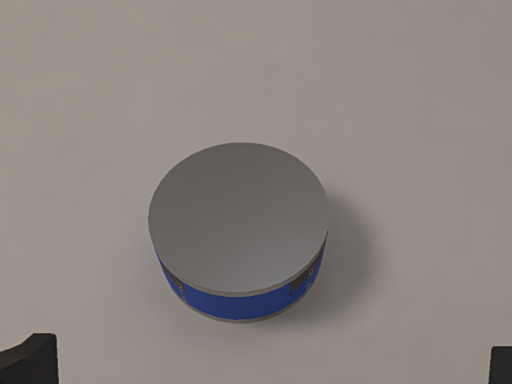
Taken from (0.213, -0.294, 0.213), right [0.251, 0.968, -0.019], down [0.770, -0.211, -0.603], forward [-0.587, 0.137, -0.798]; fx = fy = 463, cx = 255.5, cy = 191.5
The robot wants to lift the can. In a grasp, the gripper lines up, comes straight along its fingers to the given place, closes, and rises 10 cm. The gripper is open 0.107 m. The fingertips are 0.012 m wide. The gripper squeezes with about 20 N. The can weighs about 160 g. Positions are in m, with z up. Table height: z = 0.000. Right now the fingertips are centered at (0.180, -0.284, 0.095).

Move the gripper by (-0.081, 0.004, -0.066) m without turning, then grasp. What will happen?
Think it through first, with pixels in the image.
Open fingertips: (118, 234) and (346, 239)
Their height above the table: 0.028 m
Way in: clear.
The fingers overlap it by 0.016 m from their tips.
Width at the pads: 0.083 m
Once gripped, the pads press on it about 10° from head-on.
Weight: about 160 g
Center of mass: (240, 228)
The pads can hold that.
Answer: It's held firmly, and lifts cleanly.
